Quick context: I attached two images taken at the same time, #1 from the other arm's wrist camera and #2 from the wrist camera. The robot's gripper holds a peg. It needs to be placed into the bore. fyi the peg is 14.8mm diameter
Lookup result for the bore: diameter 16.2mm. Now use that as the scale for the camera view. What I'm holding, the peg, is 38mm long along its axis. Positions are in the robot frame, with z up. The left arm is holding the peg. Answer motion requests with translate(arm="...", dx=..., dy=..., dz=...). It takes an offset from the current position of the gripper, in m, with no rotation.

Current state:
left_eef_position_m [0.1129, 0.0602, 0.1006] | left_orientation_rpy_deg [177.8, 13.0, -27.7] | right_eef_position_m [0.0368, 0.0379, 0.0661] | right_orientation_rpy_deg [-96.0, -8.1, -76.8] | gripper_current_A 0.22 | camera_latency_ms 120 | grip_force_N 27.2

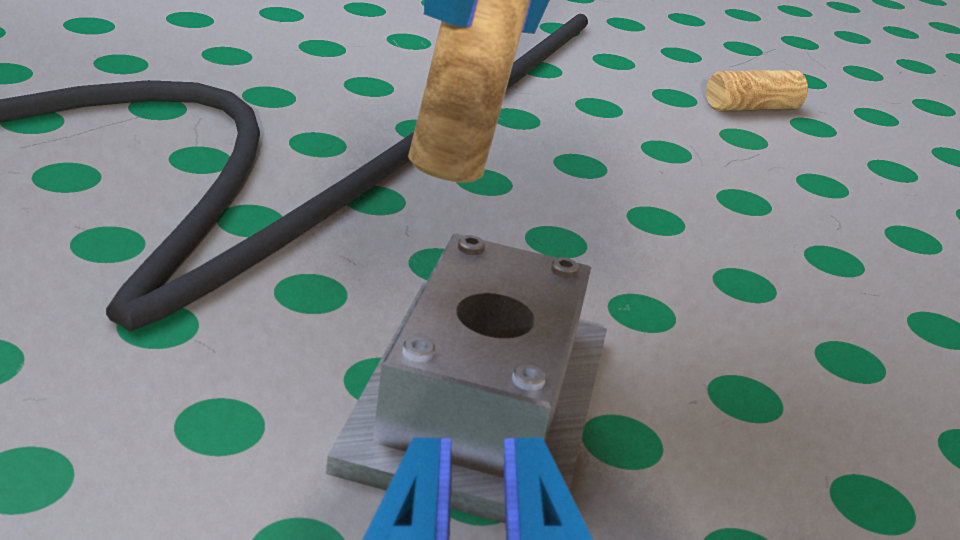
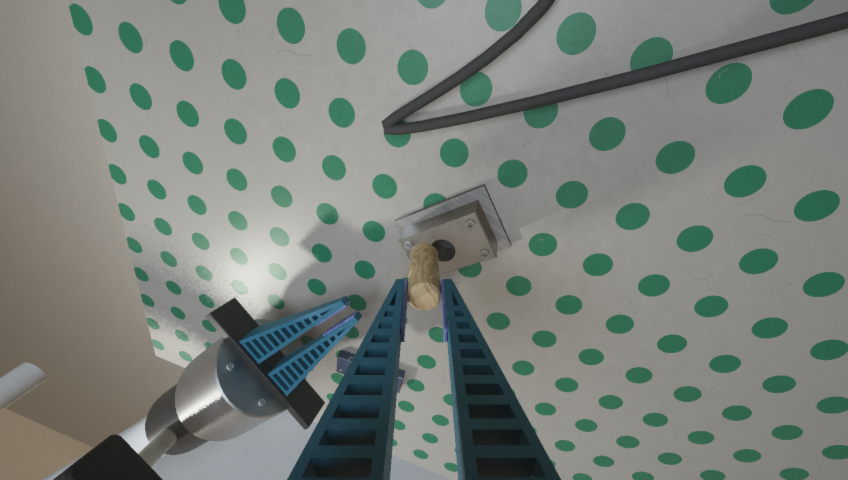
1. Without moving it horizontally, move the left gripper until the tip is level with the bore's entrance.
translate(arm="left", dx=0.0000, dy=0.0000, dz=-0.0282)
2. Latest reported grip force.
27.2 N
